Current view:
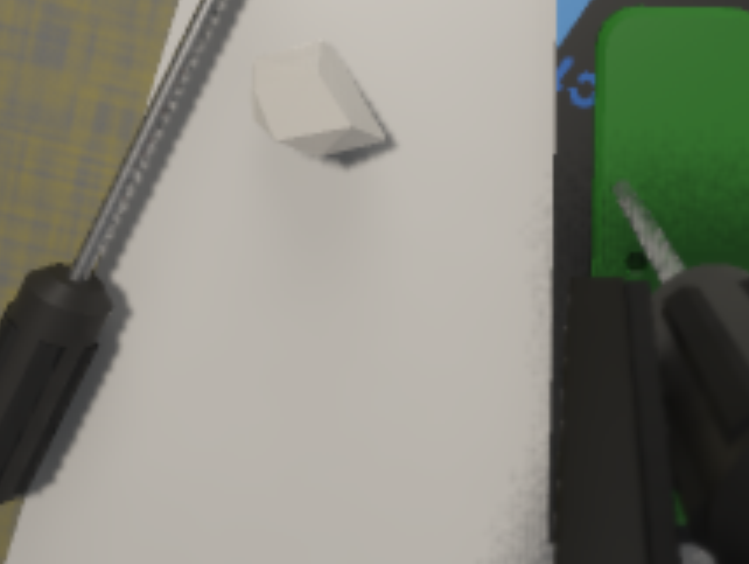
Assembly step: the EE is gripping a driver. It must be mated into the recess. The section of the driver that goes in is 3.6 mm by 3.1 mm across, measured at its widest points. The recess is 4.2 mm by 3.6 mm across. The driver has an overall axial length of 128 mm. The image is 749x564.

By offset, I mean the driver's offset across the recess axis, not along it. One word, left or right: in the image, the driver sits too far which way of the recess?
left
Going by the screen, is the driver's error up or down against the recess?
The error is up on the screen.
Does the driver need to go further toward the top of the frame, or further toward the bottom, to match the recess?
Further toward the bottom
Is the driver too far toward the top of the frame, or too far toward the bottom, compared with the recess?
Too far toward the top
